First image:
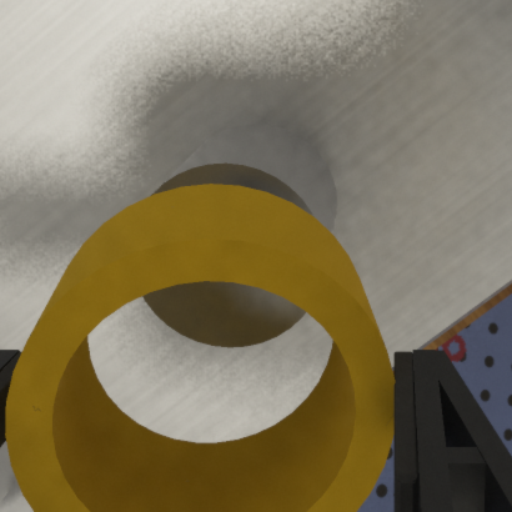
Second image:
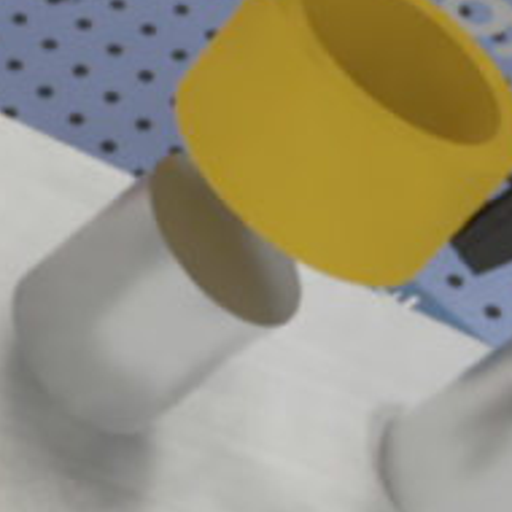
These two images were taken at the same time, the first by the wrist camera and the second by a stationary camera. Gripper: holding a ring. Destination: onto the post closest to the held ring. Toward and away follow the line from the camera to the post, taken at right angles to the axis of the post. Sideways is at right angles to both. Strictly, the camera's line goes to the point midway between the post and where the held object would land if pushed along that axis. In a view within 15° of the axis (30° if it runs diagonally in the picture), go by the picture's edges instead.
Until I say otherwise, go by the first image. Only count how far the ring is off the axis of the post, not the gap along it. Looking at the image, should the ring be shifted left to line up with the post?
Yes

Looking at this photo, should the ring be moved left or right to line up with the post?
It should be moved left.

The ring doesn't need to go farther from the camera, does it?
No, it doesn't.

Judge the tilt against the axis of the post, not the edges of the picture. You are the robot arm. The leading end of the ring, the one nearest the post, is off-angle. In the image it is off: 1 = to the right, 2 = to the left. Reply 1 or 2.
2

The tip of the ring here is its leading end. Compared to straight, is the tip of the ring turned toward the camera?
No
